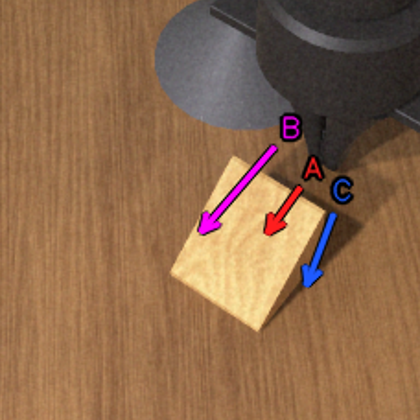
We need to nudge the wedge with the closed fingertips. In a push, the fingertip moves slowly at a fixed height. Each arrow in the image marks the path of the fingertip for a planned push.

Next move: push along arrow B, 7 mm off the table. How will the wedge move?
It slides, and turns counterclockwise by about 55° (seen from above).
